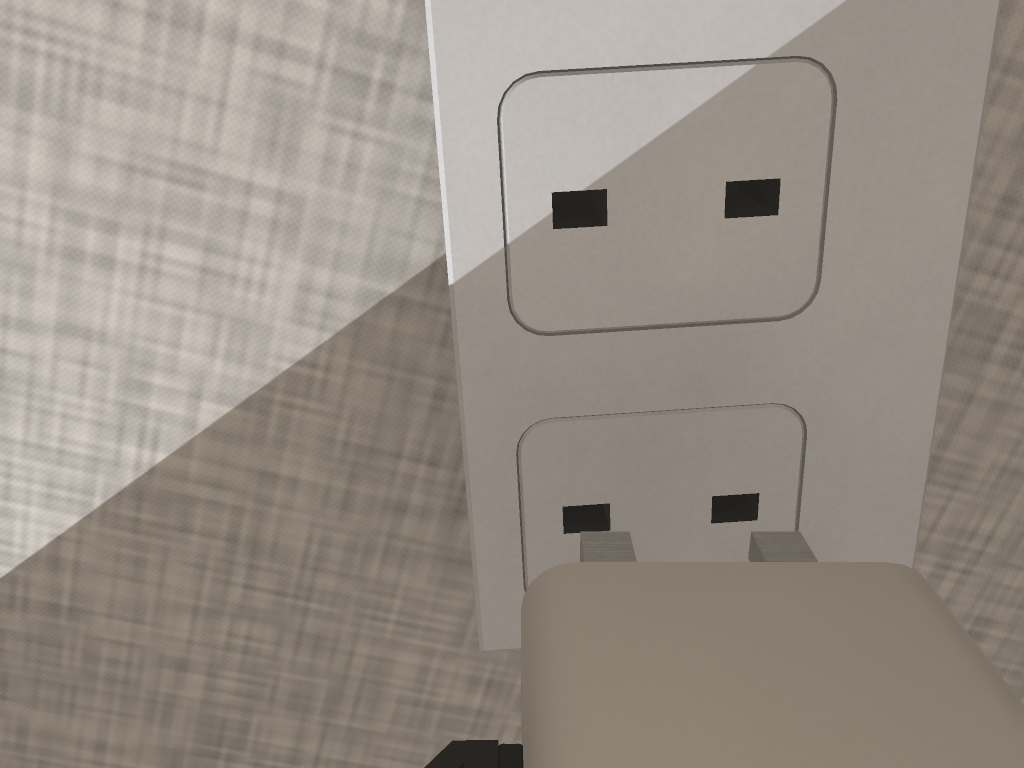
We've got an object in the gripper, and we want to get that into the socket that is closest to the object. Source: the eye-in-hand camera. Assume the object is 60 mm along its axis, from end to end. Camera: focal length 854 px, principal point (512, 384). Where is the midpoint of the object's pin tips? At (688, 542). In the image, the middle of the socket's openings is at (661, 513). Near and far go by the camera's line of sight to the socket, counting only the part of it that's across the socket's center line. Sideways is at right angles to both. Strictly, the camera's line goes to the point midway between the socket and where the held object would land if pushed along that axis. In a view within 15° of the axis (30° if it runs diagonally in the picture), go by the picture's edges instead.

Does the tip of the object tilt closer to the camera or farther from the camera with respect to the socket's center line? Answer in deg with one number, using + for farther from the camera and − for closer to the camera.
2

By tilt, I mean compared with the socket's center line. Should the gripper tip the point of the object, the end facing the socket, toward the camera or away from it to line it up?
Toward the camera

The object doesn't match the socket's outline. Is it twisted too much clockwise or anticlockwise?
clockwise

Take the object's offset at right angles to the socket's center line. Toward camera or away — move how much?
3.6 mm away from the camera.

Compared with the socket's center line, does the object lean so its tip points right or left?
Right

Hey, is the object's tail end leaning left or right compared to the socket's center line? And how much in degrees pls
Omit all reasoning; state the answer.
2° left

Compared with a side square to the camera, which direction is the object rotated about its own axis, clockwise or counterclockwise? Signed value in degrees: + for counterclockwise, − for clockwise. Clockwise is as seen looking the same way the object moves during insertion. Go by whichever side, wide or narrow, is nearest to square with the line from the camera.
-21
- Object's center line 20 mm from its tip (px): (723, 641)
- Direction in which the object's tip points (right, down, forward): [0.00, -0.36, 0.93]
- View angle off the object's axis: 34°
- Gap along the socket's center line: 14.0 mm
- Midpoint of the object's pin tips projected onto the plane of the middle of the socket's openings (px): (665, 489)
